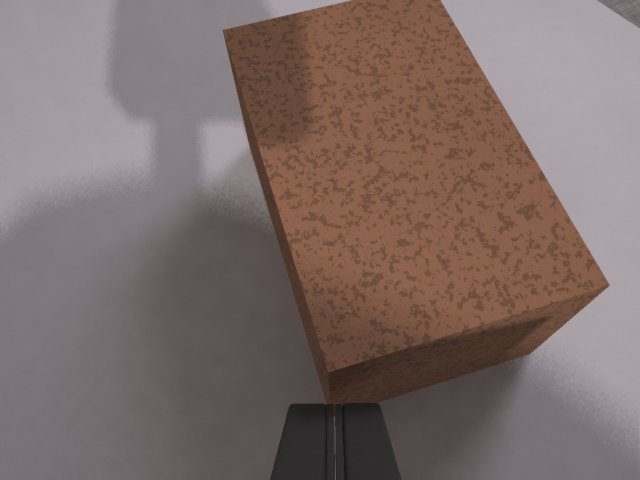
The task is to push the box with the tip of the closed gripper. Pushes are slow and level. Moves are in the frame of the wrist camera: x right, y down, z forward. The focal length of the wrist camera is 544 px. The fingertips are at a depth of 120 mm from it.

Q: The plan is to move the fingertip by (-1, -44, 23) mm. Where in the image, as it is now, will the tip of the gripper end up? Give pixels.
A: (328, 224)

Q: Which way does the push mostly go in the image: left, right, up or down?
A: up

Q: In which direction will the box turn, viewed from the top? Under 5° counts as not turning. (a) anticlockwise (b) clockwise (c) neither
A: b
